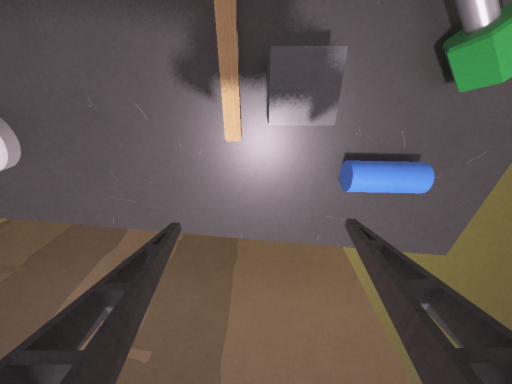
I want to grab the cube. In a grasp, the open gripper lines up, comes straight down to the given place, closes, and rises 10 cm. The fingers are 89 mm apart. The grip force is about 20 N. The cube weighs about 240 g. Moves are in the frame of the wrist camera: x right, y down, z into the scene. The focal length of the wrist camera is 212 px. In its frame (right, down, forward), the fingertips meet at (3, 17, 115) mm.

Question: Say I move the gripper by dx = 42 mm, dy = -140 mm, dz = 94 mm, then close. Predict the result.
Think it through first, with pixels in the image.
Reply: Open fingertips: (257, 69) and (347, 65)
Their height above the table: 35 mm
Way in: clear.
The fingers overlap it by 30 mm from their tips.
Width at the pads: 63 mm
Once gripped, the pads press on it head-on.
Weight: about 240 g
Center of mass: (299, 87), 18 mm horizontally from the middle of where it's gripped
The pads can hold that.
Answer: It's held firmly, and lifts cleanly.
